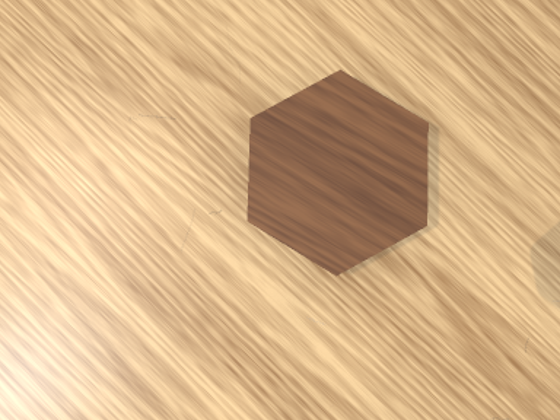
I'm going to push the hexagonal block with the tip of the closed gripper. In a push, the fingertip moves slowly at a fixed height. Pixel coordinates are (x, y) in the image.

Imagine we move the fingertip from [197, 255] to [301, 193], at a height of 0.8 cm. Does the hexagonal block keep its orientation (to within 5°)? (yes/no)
yes
